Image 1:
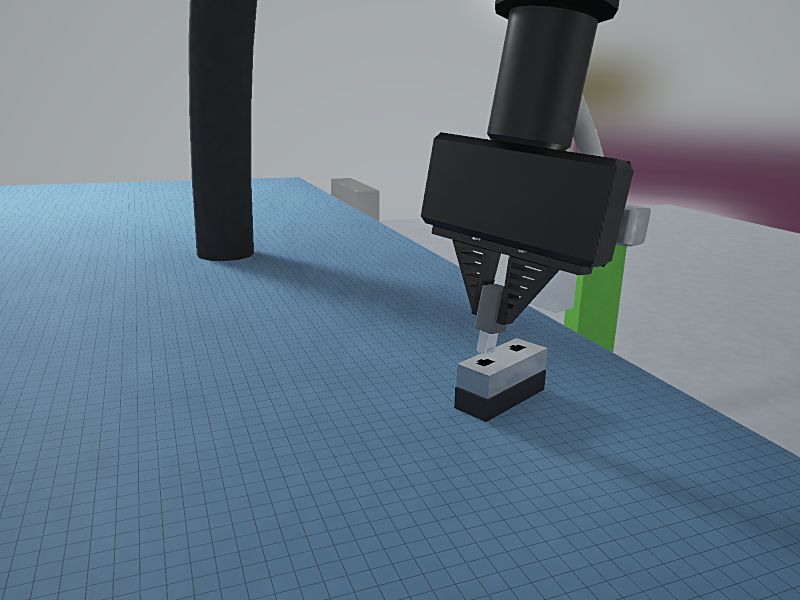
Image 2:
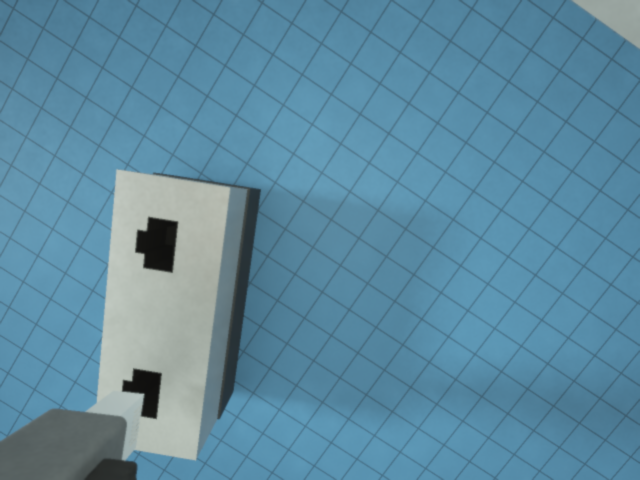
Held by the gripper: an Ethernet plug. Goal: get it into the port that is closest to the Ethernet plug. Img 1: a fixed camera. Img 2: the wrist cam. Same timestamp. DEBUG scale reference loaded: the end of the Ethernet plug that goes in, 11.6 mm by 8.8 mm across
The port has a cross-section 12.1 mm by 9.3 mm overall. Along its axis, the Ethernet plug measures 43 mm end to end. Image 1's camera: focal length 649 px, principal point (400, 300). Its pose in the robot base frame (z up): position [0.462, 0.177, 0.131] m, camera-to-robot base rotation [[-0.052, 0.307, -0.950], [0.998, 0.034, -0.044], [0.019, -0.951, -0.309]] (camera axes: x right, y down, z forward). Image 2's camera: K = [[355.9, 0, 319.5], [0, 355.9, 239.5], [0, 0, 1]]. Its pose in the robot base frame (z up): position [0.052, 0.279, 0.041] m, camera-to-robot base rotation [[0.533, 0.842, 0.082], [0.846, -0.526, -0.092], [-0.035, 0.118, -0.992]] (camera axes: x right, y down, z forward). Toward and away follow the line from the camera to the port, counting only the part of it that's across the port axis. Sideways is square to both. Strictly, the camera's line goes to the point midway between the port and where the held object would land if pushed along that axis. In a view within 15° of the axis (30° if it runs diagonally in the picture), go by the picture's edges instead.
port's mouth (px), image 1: (485, 362)
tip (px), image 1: (485, 351)
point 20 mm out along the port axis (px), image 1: (487, 334)
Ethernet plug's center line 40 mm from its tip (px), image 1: (497, 292)
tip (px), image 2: (125, 418)
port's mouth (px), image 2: (145, 393)
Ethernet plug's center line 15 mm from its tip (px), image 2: (82, 459)
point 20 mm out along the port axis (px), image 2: (88, 453)
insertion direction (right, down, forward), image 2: [0.03, -0.12, 0.99]
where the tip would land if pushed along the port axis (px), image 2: (144, 397)
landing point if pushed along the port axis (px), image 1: (484, 363)

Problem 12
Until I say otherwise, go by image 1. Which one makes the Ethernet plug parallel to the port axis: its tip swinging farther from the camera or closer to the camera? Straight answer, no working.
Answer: farther

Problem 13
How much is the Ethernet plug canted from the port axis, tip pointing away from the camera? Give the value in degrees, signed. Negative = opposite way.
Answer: -5

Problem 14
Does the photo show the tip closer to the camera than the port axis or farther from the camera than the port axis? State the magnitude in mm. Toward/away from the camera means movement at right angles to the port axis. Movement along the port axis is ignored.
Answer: closer, 0.8 mm

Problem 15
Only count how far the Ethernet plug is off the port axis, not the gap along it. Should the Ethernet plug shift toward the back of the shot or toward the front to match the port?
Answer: Toward the back
